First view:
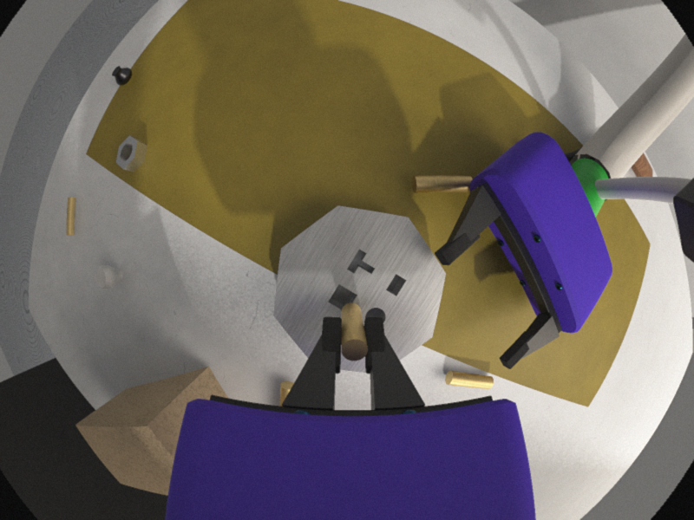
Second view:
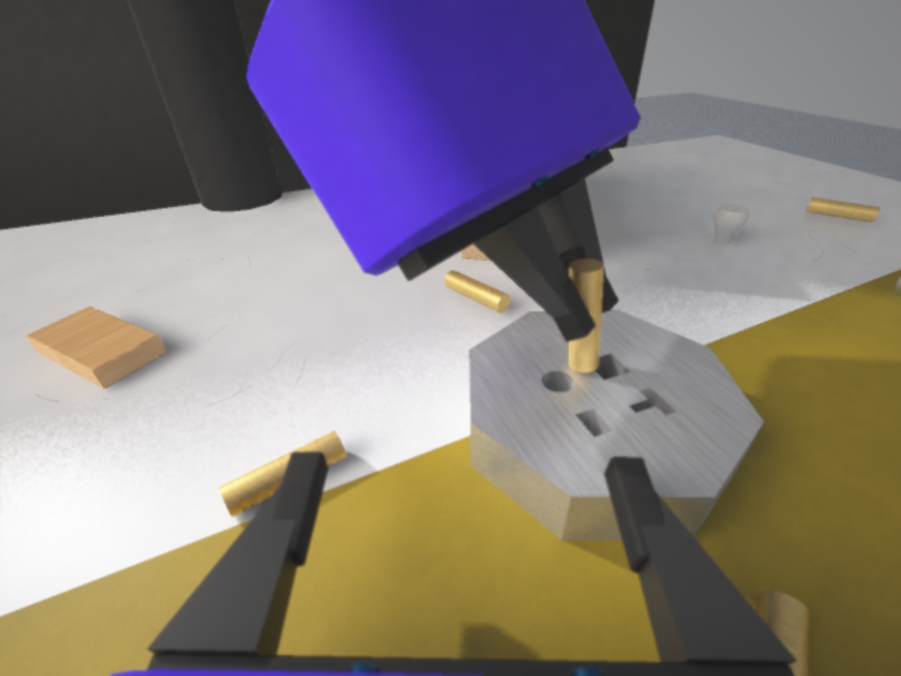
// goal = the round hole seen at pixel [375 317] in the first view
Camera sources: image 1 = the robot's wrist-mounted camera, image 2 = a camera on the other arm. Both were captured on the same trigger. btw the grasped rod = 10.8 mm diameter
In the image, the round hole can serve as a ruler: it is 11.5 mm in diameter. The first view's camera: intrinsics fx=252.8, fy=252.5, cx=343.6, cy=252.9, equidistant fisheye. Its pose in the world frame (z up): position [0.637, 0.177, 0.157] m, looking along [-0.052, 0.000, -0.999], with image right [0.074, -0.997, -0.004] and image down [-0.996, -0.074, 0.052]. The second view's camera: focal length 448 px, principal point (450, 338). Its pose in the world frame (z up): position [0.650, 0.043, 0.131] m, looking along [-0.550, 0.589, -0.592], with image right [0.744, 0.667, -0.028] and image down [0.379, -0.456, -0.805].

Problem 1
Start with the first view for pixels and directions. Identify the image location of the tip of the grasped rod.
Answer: (351, 311)
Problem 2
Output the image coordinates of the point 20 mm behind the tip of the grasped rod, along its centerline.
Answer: (352, 328)
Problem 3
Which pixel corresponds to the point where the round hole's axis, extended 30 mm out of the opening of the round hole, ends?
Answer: (383, 337)
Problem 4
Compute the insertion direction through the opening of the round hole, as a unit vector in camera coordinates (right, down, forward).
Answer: [0.00, -0.05, 1.00]
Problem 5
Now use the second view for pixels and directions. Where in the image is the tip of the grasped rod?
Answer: (583, 363)
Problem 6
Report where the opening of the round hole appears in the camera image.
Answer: (557, 381)
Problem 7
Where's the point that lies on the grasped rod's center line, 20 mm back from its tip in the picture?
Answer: (584, 317)
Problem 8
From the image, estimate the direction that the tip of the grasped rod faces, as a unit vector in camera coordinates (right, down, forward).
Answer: [0.14, 0.84, 0.53]
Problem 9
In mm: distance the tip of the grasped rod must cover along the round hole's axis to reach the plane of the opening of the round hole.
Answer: 0.8 mm
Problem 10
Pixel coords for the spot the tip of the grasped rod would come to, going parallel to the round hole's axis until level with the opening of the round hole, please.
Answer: (583, 365)
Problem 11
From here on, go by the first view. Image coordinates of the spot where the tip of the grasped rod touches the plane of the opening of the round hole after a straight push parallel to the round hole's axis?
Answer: (351, 311)
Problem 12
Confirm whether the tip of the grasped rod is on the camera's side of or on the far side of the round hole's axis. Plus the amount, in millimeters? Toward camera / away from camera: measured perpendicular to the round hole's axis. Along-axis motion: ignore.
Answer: 6.9 mm to the camera's side
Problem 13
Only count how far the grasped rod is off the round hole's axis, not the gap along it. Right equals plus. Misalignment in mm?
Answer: -12.3 mm
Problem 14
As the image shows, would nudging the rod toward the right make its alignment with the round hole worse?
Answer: No
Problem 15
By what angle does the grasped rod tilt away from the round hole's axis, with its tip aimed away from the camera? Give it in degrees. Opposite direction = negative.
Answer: -7
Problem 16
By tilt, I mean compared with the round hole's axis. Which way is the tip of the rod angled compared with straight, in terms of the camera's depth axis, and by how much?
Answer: Toward the camera, 7°
